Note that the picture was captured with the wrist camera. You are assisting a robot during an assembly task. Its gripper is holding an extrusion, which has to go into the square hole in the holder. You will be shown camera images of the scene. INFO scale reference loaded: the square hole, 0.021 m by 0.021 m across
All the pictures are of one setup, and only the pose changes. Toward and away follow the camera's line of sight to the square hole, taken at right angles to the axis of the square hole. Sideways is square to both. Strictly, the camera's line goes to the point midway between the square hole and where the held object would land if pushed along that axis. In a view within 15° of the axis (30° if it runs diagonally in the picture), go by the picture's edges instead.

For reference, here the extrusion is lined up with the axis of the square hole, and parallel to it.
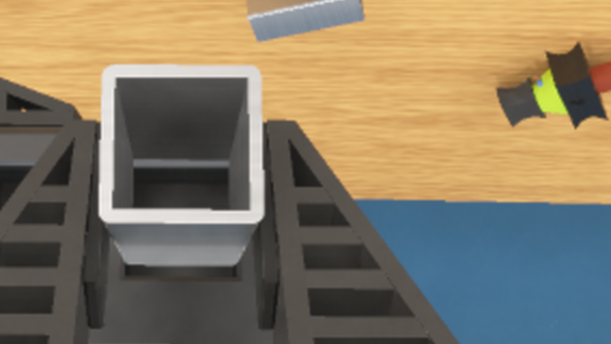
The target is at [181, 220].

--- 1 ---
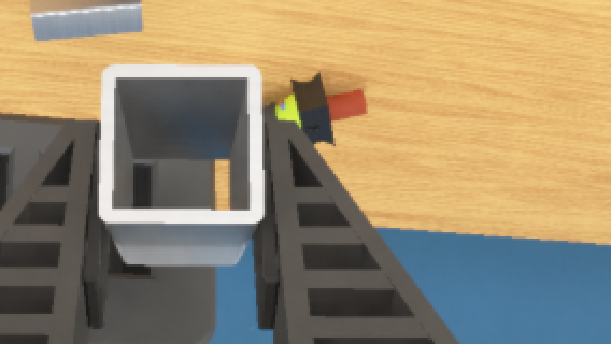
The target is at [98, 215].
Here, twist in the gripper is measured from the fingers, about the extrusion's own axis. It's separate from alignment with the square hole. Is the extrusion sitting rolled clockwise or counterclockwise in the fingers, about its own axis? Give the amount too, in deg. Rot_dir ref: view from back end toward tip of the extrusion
0°
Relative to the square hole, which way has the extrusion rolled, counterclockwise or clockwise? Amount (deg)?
0°
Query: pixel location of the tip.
[181, 207]

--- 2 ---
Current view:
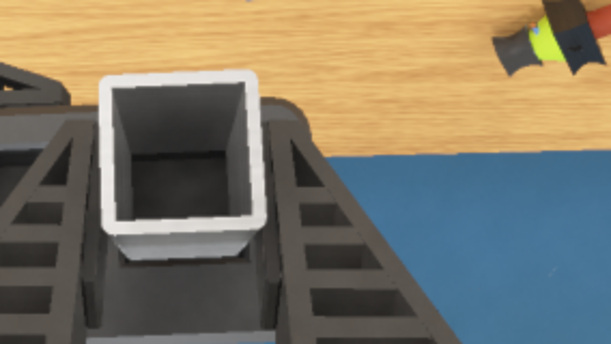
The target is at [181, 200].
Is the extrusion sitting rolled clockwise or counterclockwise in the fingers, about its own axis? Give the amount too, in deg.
3° counterclockwise
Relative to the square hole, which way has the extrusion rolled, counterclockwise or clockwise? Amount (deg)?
0°
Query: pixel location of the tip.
[180, 199]

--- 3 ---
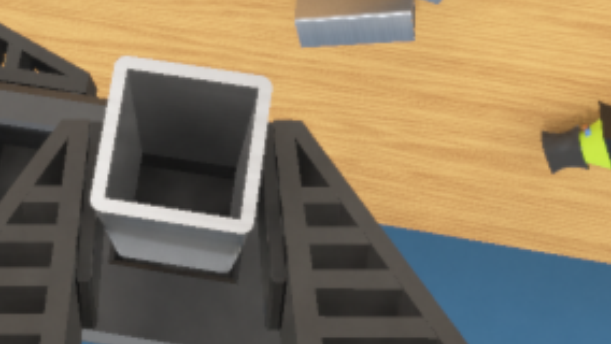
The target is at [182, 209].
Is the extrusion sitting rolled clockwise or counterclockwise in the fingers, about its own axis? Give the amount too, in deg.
9° clockwise
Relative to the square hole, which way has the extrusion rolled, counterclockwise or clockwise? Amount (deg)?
0°
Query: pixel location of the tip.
[182, 207]

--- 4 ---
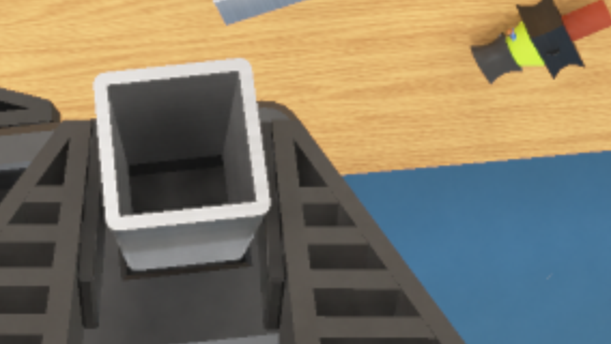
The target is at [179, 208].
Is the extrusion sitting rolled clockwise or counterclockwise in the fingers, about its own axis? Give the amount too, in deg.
7° counterclockwise
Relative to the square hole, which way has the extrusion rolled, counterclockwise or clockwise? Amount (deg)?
0°
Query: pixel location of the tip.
[180, 207]

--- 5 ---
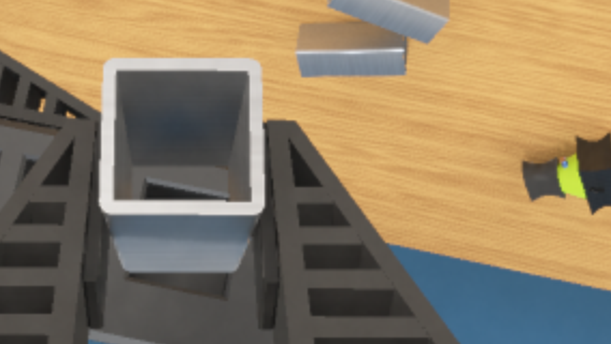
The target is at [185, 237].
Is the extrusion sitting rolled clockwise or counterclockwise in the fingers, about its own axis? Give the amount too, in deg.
0°
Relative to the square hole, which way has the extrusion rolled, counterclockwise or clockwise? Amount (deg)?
11° counterclockwise
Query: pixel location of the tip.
[180, 213]

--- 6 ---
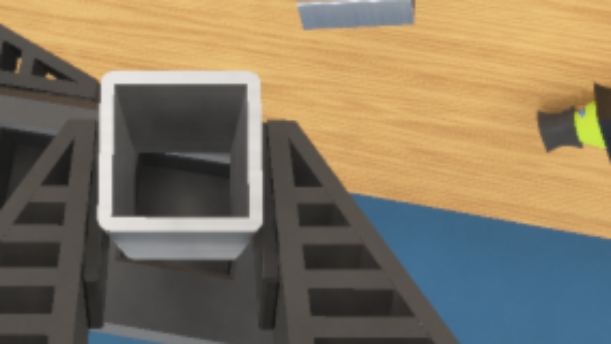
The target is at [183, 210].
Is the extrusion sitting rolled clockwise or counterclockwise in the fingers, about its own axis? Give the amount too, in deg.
0°
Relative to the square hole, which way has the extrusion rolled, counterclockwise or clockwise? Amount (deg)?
9° counterclockwise
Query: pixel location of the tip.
[182, 200]

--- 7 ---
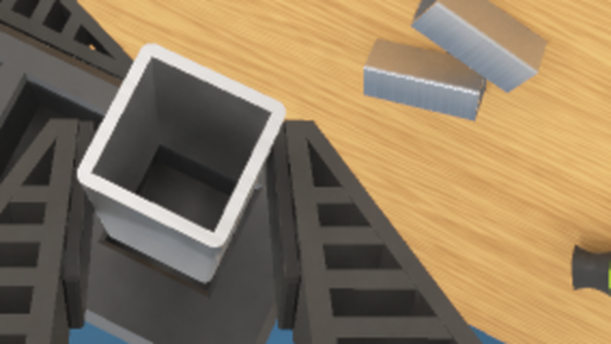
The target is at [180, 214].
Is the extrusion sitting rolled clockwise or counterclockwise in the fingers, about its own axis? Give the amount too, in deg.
26° clockwise
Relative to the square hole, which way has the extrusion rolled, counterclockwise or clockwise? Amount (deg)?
0°
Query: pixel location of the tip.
[181, 207]
